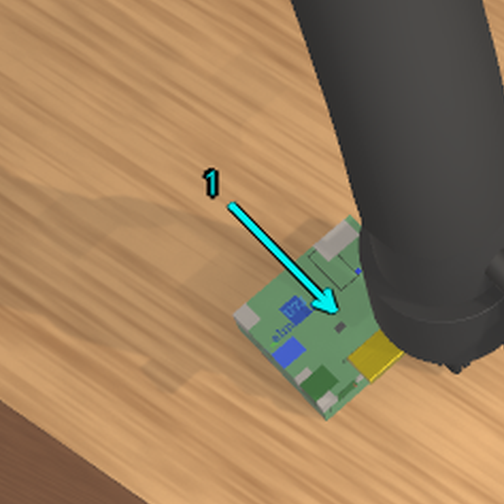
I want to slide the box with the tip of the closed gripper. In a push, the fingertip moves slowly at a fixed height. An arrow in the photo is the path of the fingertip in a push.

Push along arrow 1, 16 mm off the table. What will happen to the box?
It slides along with almost no turn.
